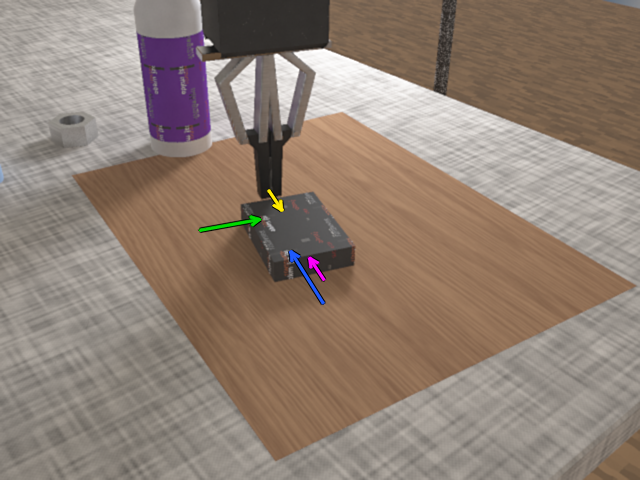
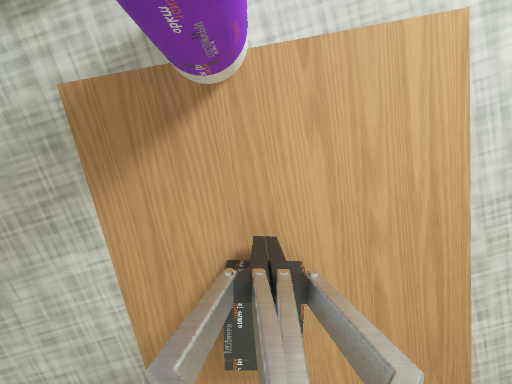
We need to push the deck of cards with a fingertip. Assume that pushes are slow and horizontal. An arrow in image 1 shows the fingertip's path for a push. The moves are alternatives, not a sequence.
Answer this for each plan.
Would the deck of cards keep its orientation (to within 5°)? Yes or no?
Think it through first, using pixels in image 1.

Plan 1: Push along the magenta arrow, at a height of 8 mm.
Center of mass: [295, 233]
Path: [323, 279] to [309, 258]
Looking along the push, its line passes 1 mm left of the center of mass.
That leaves almost no lever to turn it.
Answer: Yes

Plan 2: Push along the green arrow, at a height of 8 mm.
Center of mass: [295, 233]
Path: [200, 230] to [259, 219]
Looking along the push, its line passes 30 mm left of the center of mass.
Pushing on the left turns it clockwise.
Answer: No
